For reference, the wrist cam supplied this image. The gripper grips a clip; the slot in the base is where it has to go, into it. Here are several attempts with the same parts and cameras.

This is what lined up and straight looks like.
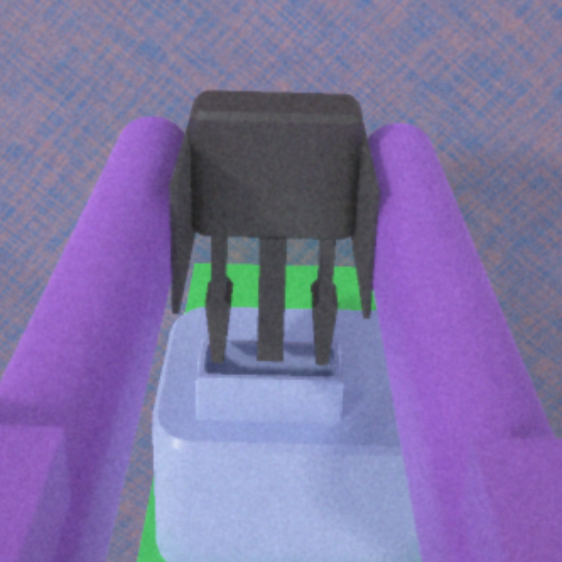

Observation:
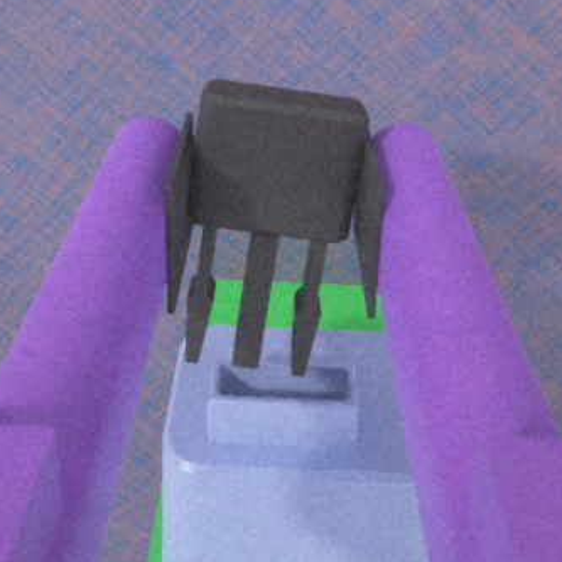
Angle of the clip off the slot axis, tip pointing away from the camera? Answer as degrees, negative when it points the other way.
-4
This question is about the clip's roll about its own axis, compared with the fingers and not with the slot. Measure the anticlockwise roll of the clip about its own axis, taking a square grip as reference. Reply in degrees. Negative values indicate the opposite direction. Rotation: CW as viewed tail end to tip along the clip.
0

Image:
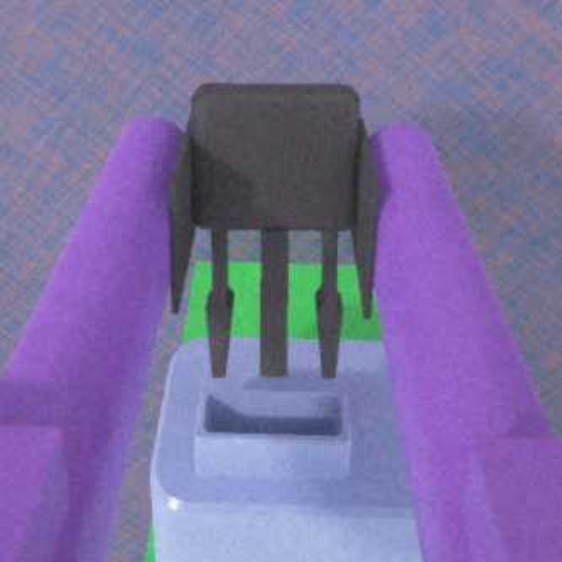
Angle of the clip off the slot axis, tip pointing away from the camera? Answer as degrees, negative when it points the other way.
-17
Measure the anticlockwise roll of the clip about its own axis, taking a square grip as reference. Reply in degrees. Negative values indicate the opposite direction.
0

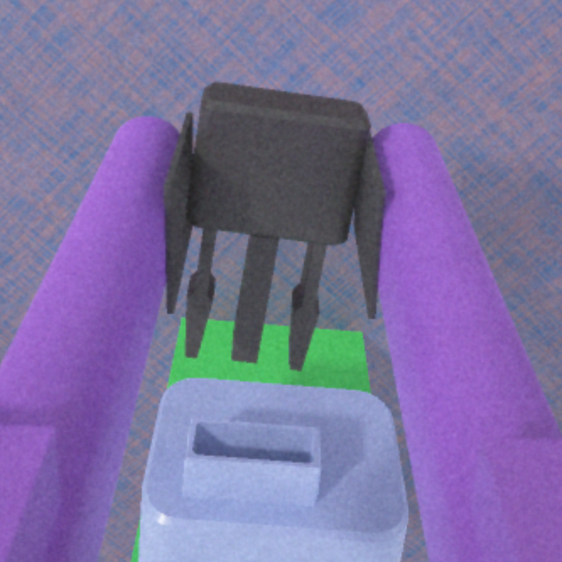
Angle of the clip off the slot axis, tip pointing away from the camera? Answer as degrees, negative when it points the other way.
-1
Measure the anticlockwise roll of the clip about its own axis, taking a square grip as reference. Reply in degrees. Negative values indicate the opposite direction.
+1

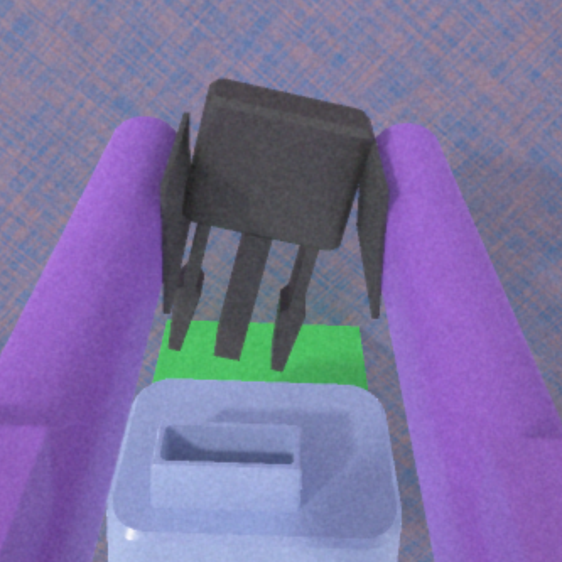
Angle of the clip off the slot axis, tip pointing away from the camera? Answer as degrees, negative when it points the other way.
+1
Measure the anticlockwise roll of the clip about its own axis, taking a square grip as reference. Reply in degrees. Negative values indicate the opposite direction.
0

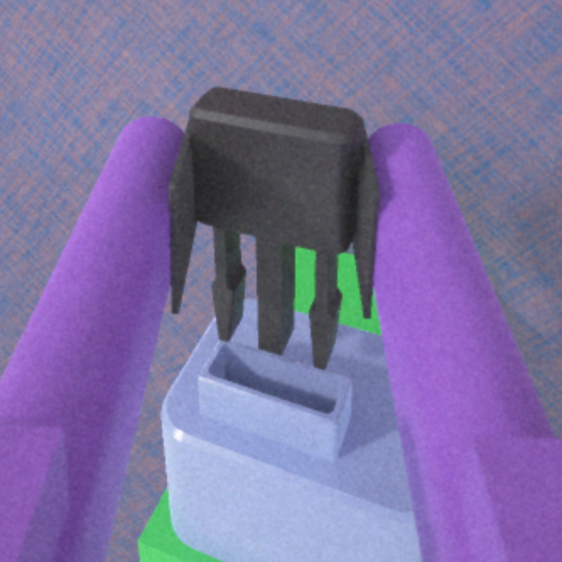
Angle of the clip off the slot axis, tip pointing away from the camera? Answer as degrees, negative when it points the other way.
0
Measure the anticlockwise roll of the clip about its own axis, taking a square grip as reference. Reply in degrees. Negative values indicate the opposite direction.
-19

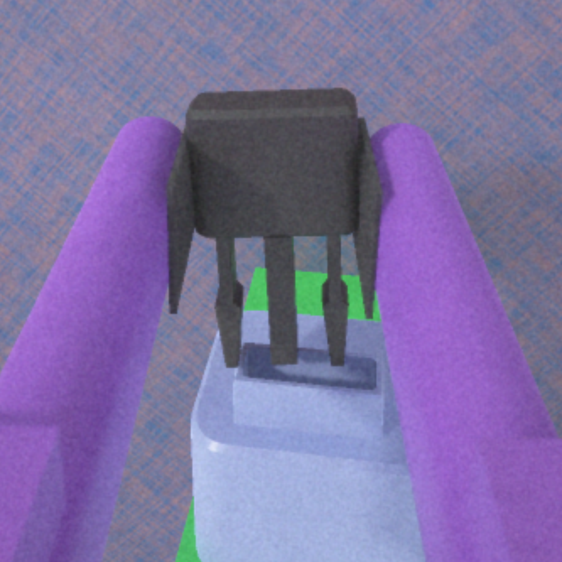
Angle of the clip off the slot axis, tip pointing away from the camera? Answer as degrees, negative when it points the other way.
-1
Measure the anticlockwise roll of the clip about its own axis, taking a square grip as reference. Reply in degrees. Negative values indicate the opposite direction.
-2
